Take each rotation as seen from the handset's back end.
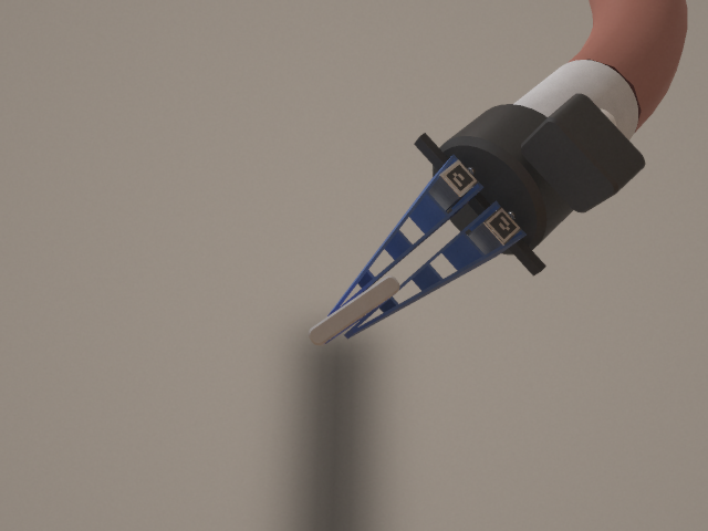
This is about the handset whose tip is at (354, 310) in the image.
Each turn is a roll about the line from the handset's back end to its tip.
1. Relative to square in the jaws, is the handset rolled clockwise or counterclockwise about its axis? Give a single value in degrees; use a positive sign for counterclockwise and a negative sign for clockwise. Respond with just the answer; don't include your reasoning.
7
